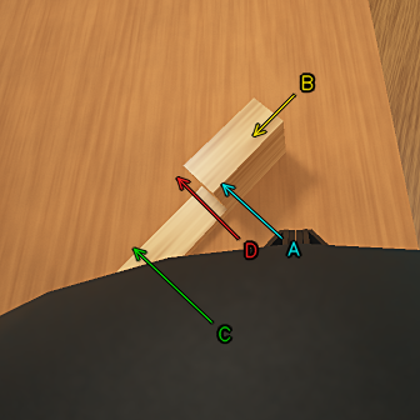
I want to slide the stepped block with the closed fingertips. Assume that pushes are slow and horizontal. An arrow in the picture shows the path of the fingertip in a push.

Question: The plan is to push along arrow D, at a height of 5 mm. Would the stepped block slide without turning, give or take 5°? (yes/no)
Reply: no
